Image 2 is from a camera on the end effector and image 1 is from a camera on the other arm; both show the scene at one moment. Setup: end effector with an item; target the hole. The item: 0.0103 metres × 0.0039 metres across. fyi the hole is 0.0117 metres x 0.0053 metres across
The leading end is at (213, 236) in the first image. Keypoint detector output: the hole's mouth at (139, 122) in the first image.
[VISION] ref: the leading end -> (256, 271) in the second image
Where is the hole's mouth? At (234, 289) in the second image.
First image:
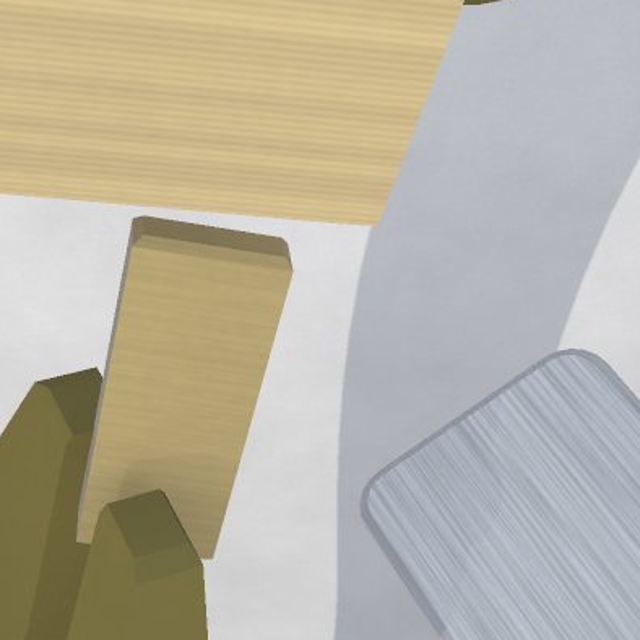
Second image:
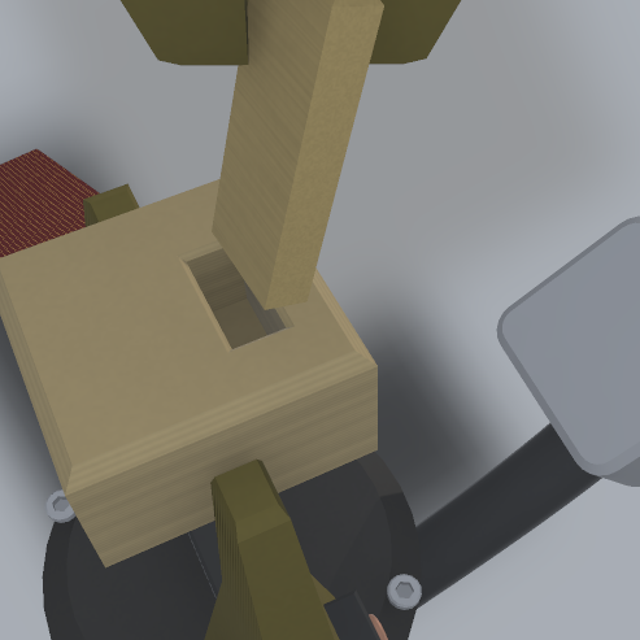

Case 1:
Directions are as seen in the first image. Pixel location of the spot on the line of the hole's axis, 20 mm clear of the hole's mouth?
(106, 340)
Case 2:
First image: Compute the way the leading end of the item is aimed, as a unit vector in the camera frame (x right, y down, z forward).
[0.17, -0.79, -0.59]
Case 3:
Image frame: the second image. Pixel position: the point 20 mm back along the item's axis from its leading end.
(303, 45)
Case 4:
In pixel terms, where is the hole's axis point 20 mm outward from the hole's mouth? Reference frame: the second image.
(201, 118)
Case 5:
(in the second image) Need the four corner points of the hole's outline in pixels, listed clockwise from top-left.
(185, 257), (236, 238), (285, 323), (231, 345)
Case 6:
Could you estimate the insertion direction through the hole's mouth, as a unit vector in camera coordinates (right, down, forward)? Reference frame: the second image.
[0.06, 0.56, 0.83]
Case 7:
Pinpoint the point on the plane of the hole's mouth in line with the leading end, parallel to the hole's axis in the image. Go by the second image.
(266, 329)
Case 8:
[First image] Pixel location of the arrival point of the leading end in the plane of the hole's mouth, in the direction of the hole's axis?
(236, 140)
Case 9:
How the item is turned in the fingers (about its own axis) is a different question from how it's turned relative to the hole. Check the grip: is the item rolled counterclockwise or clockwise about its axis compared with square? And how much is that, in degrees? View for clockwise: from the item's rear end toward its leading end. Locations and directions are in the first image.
counterclockwise, 27°
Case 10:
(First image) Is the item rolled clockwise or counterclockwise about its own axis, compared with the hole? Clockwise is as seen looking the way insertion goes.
counterclockwise
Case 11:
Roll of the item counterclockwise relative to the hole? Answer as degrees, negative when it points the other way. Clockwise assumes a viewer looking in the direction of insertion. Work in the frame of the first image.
3
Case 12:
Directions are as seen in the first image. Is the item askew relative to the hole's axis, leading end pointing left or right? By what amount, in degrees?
right, 1°
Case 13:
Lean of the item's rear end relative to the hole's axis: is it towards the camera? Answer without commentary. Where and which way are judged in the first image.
yes
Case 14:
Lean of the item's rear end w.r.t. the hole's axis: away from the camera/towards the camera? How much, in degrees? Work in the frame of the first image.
towards, 18°
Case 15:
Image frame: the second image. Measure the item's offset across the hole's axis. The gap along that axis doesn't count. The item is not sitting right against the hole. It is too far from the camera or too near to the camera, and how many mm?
Too near to the camera, by 5.3 mm.
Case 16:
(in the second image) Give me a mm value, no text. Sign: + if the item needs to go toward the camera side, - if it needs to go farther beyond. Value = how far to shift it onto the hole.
-5.3
